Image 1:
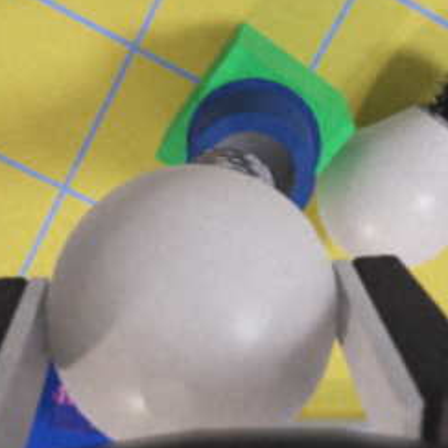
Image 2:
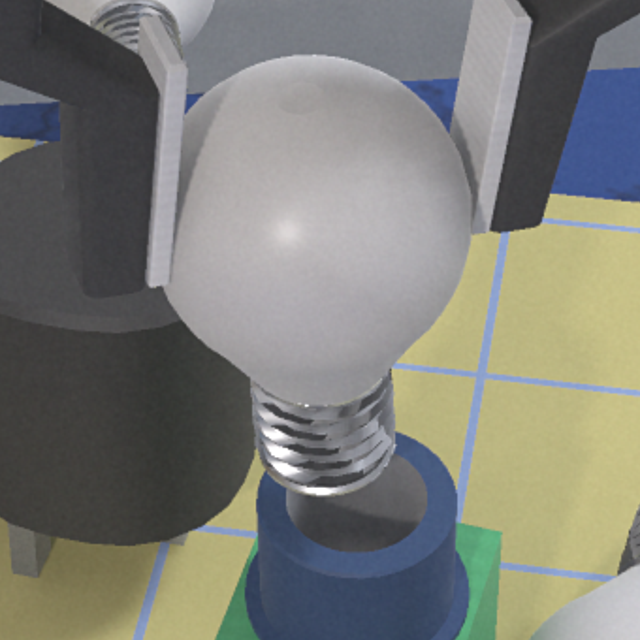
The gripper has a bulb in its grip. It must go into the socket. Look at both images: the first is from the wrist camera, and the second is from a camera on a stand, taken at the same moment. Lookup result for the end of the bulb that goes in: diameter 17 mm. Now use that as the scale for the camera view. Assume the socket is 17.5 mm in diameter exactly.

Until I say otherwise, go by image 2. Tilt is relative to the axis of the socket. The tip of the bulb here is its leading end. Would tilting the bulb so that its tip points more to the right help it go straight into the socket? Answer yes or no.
no

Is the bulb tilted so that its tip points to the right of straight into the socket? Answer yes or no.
yes

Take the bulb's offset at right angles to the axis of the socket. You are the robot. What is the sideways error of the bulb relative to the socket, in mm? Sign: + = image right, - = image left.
-3.6 mm
